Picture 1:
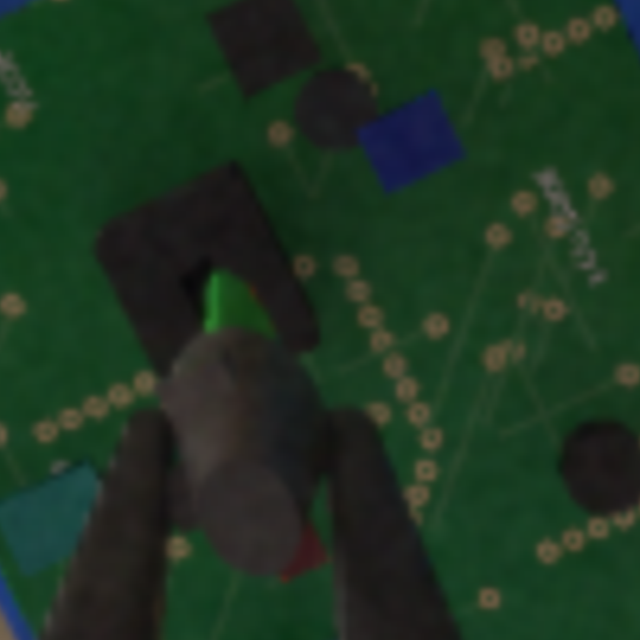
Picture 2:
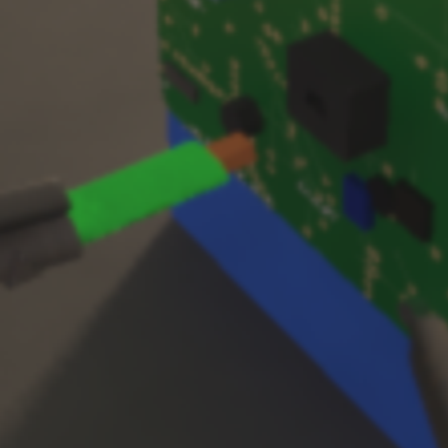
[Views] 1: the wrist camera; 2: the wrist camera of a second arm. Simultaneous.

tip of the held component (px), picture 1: (249, 318)
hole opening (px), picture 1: (206, 293)
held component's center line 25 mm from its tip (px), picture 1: (249, 395)
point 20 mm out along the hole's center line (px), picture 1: (197, 349)
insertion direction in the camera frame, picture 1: [0.01, -0.15, 0.99]
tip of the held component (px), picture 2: (246, 145)
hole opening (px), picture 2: (316, 103)
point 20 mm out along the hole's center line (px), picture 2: (203, 149)
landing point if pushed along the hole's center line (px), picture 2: (311, 118)
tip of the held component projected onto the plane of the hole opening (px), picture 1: (251, 287)

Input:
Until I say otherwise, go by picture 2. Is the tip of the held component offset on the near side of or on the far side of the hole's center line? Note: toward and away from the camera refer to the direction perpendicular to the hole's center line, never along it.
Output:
far side

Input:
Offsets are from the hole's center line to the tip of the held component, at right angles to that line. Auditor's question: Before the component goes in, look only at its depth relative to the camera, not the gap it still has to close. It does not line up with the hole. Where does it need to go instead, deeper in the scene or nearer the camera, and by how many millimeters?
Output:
Nearer the camera, 3 mm

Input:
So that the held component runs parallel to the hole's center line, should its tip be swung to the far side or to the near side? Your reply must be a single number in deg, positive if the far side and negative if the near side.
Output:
1
